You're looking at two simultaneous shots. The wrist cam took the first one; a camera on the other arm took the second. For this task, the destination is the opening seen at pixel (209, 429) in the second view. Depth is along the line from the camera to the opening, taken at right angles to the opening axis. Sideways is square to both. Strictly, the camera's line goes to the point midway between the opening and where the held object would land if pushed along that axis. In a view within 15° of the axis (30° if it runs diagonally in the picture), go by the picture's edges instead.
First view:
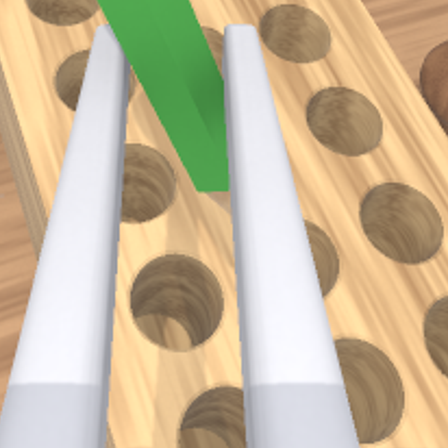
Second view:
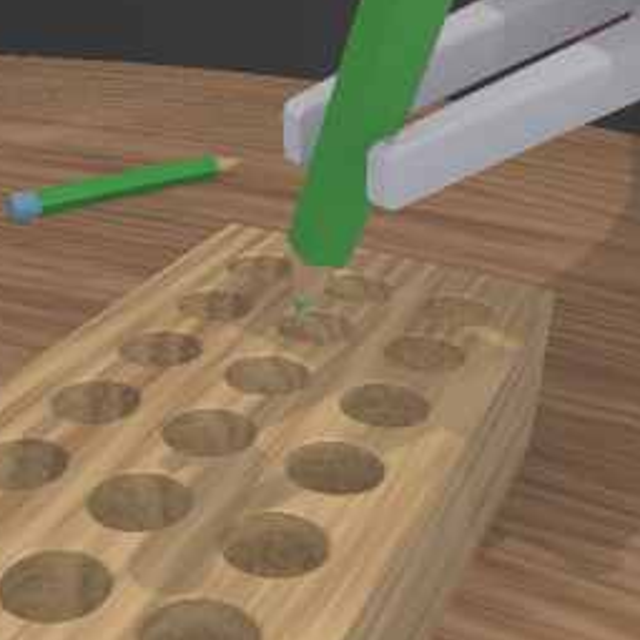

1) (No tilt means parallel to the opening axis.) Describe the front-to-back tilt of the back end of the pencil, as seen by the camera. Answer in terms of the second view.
Leaning toward the camera

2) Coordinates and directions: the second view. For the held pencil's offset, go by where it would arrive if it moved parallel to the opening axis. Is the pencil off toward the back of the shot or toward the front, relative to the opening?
Toward the front

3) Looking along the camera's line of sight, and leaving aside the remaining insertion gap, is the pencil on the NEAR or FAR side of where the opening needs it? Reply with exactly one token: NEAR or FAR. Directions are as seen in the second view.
NEAR

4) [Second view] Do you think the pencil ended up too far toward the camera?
Yes

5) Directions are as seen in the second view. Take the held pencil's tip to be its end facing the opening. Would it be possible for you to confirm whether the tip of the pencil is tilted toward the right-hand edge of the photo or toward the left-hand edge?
It is tilted toward the left-hand edge.

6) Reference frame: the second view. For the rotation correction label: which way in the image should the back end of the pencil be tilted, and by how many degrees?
Left, 10°

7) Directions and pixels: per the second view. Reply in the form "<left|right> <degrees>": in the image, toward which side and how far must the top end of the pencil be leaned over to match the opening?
left 10

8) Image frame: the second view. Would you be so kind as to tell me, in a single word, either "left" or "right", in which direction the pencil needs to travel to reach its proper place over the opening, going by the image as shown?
left

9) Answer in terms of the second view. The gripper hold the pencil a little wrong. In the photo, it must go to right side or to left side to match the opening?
Left side
